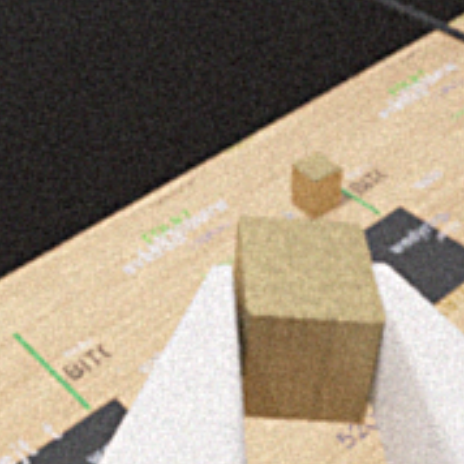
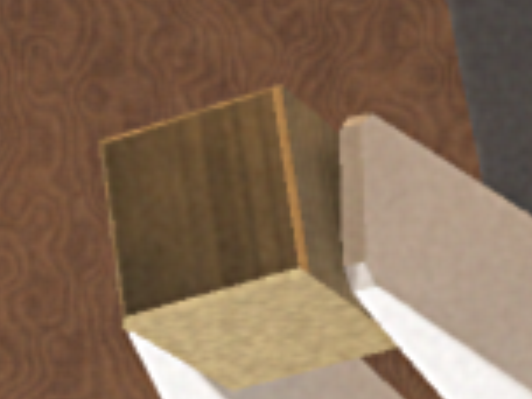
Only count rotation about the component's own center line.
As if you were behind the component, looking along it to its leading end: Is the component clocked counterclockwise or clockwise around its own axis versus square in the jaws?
clockwise
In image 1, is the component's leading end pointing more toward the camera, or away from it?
away
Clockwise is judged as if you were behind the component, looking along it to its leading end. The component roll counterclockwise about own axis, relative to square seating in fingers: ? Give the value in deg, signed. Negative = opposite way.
-5
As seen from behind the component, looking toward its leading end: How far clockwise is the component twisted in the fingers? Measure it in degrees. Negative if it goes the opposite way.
5
